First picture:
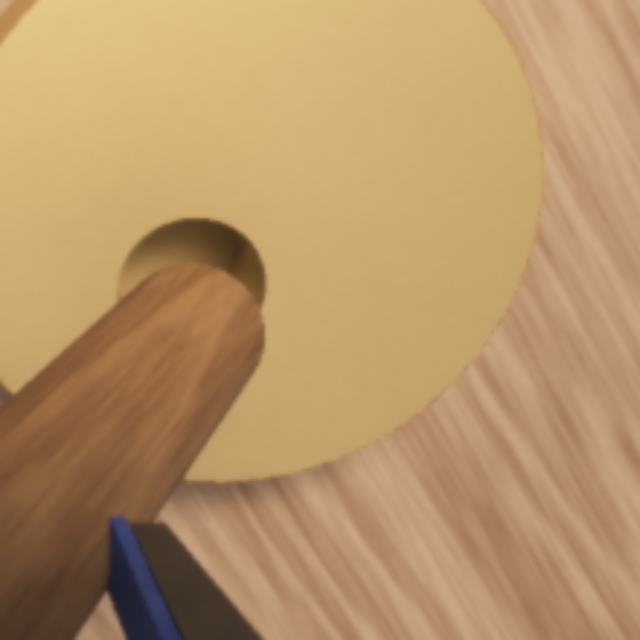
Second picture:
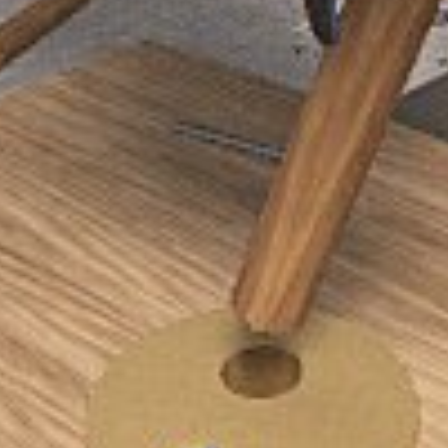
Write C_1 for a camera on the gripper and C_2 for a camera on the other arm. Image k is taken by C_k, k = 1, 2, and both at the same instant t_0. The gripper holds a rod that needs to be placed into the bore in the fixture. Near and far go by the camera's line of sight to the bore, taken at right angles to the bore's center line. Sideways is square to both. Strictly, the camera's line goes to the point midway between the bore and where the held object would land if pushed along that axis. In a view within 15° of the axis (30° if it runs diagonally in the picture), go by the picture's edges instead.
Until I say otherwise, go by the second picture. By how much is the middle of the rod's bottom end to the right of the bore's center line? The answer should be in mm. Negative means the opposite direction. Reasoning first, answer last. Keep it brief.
Leading end at (265, 314), bore at (261, 371)
Gap along the axis ≈ 14.7 mm
Pushed straight in, it lands at (269, 367)
Its miss has a component of 8.2 px to the right
Scale that way ≈ 4.53 px/mm
Offset = 8.2 / 4.53 = 1.8 mm
=> 1.8
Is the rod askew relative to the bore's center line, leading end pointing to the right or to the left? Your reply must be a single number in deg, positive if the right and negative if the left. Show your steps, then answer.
Leading end at (265, 314)
50 mm back along its center line: (349, 104)
If it were straight, that would be at (252, 97)
The difference has a component of 98.1 px to the right
At about 5.31 px/mm, that's 98.1 / 5.31 = 18.5 mm
Its tail end leans asin(18.5 / 50) = 22° that way, so its leading end points to the left
=> -22
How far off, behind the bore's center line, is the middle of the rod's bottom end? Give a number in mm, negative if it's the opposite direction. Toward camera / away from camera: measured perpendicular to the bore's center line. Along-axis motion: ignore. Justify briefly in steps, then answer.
The second picture: leading end at (265, 314), bore at (261, 371)
The first picture: leading end at (193, 331), bore at (191, 289)
Let g be the gap along the axis, d the offset away from the second picture's camera, and s the offset to the right in the second picture
s ≈ 1.8 mm
In the second picture it looks 12.1 mm out along the axis: 0.78 g + 0.63 d = 12.1
In the first picture it looks -2.1 mm across the axis (right is positive): -0.64 d - 0.77 s = -2.1
Solving: g = 14.6 mm, d = 1.1 mm
=> 1.1
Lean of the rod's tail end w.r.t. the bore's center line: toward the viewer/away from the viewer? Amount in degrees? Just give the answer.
2° away
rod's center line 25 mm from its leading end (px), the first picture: (136, 396)
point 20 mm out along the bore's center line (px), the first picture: (219, 339)
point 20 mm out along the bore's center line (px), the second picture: (255, 297)
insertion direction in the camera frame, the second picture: [-0.01, 0.78, 0.62]
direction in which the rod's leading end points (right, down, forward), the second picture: [-0.37, 0.78, 0.50]
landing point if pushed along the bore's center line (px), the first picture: (174, 295)
